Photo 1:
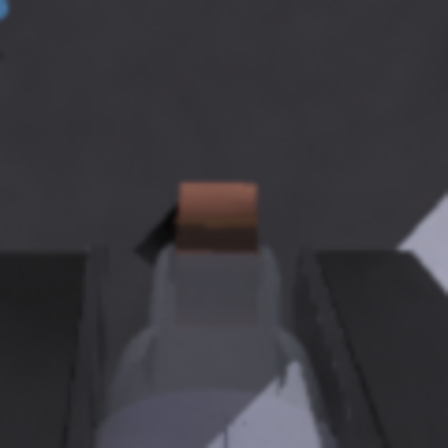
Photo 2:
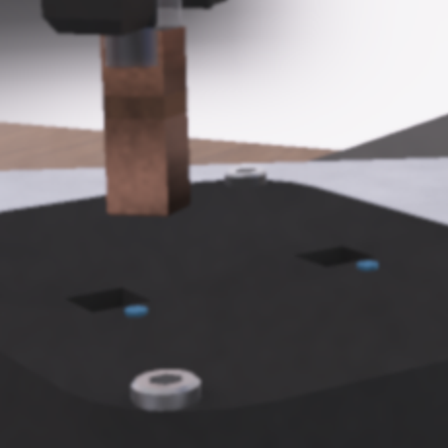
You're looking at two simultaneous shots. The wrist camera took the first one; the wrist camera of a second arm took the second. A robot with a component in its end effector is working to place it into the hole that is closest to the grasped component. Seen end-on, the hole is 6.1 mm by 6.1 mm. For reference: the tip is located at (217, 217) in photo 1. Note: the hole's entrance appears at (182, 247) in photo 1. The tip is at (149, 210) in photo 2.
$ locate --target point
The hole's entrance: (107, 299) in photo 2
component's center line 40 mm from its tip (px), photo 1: (213, 444)
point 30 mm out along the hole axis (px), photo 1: (190, 392)
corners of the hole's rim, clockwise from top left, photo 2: (64, 298), (122, 287), (151, 301), (92, 312)
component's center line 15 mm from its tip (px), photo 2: (143, 42)
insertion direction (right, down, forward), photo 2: [0.03, 0.97, 0.23]
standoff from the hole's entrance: 9.4 mm
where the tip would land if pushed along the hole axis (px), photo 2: (155, 310)
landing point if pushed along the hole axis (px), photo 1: (213, 183)

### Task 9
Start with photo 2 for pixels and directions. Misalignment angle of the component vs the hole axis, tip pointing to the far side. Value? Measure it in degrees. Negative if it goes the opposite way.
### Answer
-2

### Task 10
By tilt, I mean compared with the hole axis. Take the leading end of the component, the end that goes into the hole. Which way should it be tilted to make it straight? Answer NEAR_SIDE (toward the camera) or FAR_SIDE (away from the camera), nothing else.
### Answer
FAR_SIDE

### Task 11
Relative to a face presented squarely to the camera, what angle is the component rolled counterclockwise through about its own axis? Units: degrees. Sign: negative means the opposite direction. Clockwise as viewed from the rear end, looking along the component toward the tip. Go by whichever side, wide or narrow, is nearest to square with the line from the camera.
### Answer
-22

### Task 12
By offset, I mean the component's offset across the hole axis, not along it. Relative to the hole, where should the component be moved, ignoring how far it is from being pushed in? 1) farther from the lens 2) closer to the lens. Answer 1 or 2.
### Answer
1

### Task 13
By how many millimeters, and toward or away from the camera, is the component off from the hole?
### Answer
4.7 mm toward the camera.

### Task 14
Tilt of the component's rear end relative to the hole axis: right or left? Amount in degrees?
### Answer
right, 1 degree
